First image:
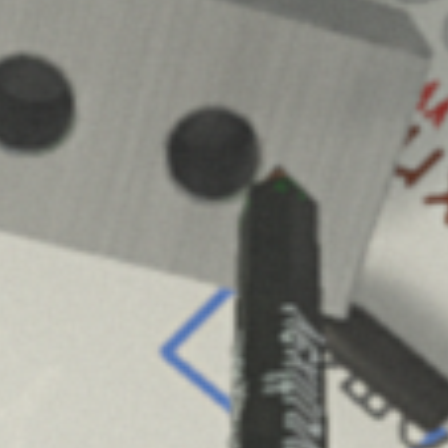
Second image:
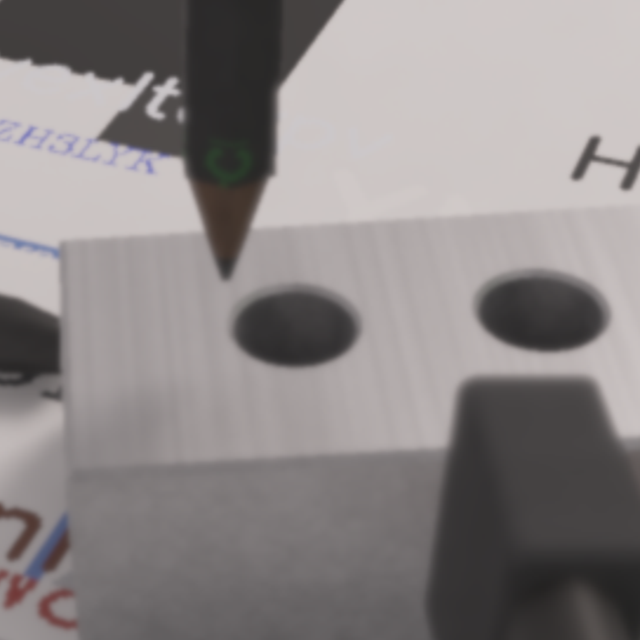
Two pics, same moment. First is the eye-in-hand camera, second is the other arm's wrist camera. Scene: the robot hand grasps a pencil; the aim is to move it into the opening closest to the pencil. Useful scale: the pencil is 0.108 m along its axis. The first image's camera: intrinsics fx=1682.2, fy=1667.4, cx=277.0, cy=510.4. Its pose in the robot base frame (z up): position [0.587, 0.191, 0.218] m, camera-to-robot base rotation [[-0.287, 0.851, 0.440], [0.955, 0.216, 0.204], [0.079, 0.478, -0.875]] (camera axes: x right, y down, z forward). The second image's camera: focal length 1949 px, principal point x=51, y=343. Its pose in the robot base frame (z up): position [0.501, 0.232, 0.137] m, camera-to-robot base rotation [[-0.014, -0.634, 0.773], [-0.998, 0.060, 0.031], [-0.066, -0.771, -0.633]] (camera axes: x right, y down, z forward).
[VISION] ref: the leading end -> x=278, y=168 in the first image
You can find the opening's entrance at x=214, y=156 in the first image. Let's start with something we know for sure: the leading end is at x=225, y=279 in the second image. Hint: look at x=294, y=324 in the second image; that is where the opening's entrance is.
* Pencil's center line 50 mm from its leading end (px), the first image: x=278, y=397
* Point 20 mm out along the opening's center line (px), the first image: x=223, y=210
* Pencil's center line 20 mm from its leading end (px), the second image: x=230, y=69
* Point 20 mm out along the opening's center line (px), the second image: x=297, y=141
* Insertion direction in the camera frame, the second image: [0.07, 0.77, 0.63]
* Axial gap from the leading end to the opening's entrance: 8 mm
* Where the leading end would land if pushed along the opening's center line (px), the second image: x=226, y=346
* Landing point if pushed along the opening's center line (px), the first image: x=272, y=149

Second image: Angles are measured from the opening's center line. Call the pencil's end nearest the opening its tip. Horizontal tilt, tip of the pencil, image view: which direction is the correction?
Right

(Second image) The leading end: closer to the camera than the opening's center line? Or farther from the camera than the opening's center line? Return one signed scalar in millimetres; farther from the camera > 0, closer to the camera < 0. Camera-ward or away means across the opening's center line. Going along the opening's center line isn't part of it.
-3

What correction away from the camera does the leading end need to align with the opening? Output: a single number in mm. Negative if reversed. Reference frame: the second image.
+3

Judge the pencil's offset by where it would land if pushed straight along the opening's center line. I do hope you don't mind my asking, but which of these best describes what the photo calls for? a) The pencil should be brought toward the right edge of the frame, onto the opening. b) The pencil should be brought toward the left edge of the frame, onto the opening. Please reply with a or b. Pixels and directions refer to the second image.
a

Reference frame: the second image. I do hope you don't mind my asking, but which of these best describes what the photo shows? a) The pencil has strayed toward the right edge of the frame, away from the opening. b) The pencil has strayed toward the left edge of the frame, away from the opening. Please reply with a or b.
b

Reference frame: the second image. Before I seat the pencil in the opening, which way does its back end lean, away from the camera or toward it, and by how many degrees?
Away from the camera, by 8 degrees.

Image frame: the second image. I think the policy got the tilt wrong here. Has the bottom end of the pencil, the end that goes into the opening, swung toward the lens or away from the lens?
toward

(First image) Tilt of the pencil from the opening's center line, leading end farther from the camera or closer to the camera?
Closer

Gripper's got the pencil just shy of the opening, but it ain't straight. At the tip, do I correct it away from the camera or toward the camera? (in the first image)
Away
